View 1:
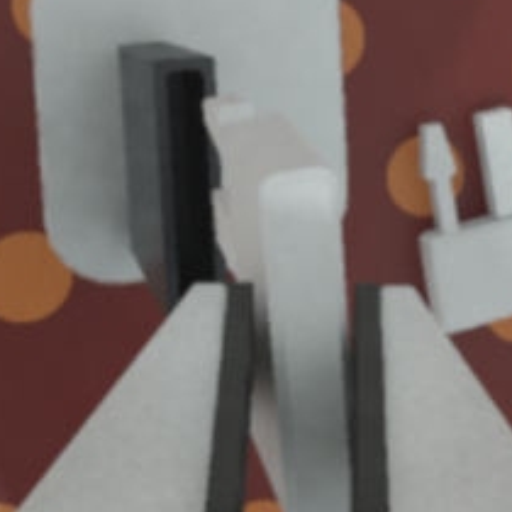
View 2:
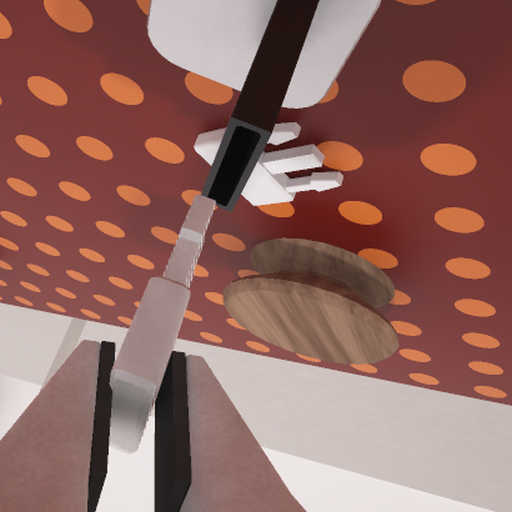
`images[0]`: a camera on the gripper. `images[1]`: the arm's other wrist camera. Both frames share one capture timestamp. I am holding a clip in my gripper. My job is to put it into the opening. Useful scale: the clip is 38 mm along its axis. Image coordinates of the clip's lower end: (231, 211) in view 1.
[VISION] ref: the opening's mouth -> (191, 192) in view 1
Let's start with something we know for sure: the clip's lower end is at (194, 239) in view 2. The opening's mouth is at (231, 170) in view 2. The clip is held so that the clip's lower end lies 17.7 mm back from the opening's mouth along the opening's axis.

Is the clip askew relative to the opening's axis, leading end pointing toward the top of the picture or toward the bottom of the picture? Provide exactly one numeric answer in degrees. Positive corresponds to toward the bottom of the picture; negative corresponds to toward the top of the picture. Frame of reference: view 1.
-10
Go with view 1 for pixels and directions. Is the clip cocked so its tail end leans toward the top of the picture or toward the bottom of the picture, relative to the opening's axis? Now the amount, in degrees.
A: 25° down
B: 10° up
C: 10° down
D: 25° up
C
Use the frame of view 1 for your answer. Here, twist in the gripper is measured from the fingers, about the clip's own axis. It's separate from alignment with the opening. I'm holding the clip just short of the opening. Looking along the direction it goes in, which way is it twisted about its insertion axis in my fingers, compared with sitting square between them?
Counterclockwise
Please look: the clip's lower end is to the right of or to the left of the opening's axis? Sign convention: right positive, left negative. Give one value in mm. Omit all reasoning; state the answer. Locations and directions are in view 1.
1.9
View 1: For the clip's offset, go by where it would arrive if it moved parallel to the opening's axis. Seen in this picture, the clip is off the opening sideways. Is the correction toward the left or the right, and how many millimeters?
Toward the left, 1.9 mm
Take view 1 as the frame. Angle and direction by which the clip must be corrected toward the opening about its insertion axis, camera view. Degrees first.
4° clockwise
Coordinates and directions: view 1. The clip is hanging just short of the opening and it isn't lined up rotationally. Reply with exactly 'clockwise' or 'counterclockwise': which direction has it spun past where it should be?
counterclockwise
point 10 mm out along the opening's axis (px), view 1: (204, 205)
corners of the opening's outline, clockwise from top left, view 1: (165, 71), (203, 68), (217, 311), (180, 316)
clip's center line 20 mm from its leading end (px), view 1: (268, 278)
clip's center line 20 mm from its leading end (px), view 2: (160, 325)
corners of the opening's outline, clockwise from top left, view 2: (237, 124), (262, 134), (226, 207), (206, 199)
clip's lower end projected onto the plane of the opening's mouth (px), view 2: (222, 167)
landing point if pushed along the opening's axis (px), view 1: (206, 187)
